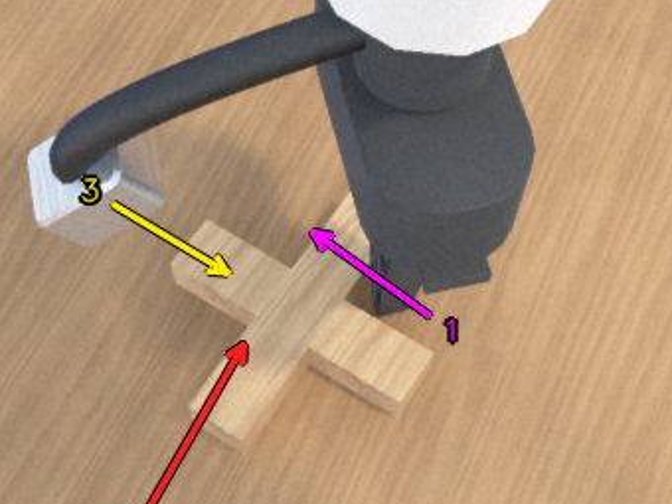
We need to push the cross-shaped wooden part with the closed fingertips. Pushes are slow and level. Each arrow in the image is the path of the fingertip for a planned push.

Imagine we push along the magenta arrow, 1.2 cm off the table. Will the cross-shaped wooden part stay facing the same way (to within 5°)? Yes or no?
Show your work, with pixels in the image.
The push goes from [428, 315] to [314, 232].
In the image, it goes mostly left.
The center of mass is at [300, 316].
The push's line passes above the center of mass.
Pushing left, above the center of mass, turns it counterclockwise.
Answer: No
